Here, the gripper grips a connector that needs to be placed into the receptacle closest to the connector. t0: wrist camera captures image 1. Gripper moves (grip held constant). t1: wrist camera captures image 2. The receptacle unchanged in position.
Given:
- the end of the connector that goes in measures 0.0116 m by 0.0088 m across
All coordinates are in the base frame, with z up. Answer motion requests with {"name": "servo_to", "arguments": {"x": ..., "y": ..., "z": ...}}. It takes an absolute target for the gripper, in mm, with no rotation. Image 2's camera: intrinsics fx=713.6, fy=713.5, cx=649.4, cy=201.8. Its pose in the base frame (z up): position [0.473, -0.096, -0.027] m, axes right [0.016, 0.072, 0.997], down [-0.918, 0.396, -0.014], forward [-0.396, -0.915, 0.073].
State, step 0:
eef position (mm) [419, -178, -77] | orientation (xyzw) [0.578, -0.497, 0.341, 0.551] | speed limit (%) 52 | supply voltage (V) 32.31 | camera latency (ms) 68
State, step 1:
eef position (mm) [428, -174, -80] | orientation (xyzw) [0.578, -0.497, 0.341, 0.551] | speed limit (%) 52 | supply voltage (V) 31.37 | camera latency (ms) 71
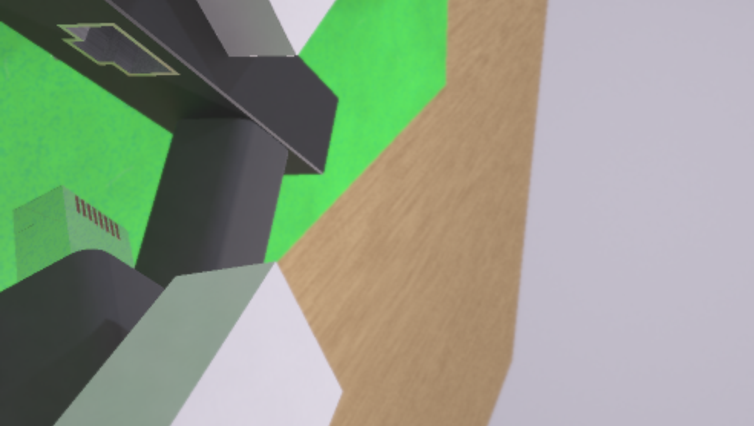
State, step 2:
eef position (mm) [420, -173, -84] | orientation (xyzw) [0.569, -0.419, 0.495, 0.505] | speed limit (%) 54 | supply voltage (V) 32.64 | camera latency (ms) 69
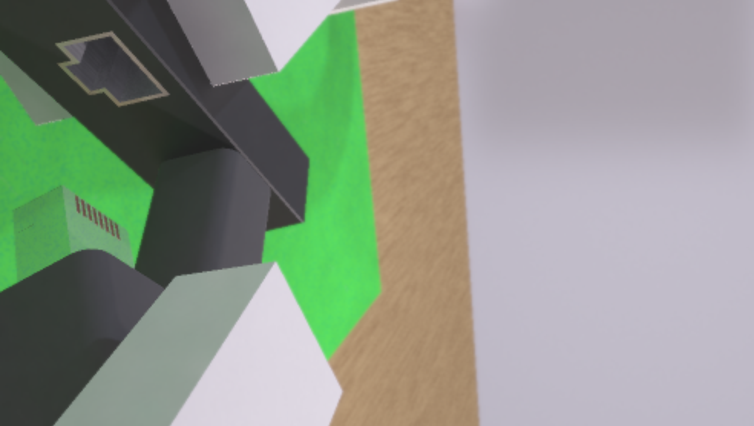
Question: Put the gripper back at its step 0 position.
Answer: {"name": "servo_to", "arguments": {"x": 419, "y": -178, "z": -77}}
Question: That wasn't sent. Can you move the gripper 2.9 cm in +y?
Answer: {"name": "servo_to", "arguments": {"x": 420, "y": -144, "z": -84}}
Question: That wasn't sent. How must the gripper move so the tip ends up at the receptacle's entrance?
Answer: {"name": "servo_to", "arguments": {"x": 437, "y": -191, "z": -85}}
